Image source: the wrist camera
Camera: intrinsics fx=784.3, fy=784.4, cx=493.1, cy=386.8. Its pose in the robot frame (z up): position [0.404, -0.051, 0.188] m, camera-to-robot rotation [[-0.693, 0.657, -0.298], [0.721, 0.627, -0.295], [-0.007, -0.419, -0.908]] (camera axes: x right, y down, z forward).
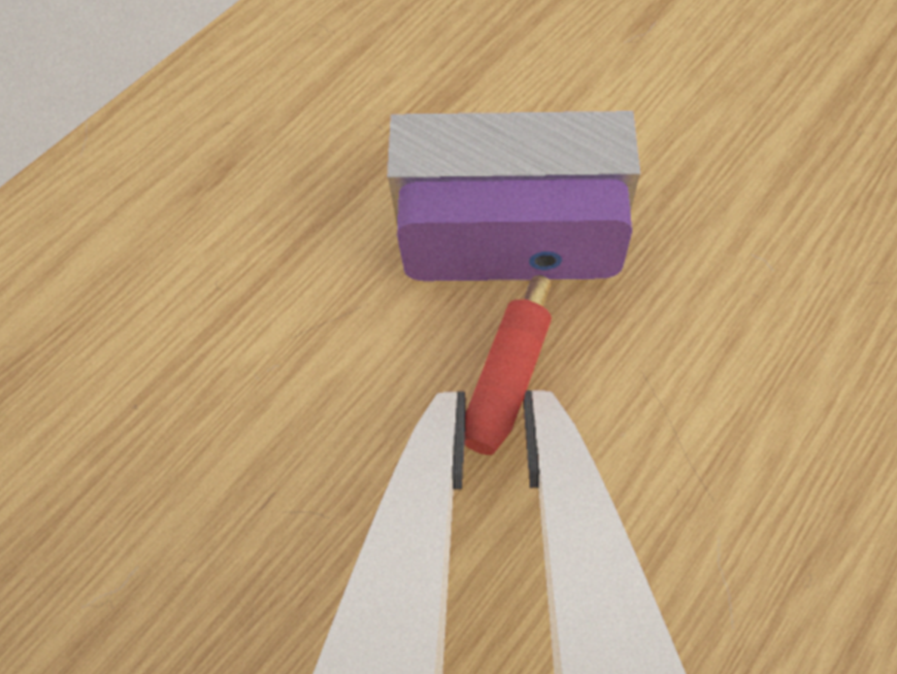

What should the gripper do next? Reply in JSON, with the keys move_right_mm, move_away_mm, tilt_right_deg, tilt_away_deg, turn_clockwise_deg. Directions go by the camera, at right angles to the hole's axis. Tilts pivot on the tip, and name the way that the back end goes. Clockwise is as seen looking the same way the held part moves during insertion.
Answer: {"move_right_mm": 1.2, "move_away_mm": 0.2, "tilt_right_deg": 19, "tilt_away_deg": 3, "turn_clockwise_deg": 0}
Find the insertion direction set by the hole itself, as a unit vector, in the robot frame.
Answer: [-0.71, -0.70, 0.00]
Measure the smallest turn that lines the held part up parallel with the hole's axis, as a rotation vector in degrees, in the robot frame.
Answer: [-1, 1, 19]
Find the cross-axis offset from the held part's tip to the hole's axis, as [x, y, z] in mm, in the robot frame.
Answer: [-0.8, 0.9, -0.1]
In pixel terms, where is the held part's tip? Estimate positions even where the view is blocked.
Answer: (541, 279)
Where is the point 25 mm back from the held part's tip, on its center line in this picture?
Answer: (512, 358)
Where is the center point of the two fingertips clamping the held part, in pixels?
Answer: (494, 398)
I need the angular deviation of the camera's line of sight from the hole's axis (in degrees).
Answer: 56
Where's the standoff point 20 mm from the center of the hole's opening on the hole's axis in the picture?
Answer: (548, 326)
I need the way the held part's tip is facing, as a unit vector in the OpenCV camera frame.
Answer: [0.32, -0.85, 0.42]
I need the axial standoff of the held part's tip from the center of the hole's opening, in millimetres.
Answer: 6
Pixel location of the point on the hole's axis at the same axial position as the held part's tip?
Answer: (546, 279)
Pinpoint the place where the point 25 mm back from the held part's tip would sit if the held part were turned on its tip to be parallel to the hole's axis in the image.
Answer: (545, 364)
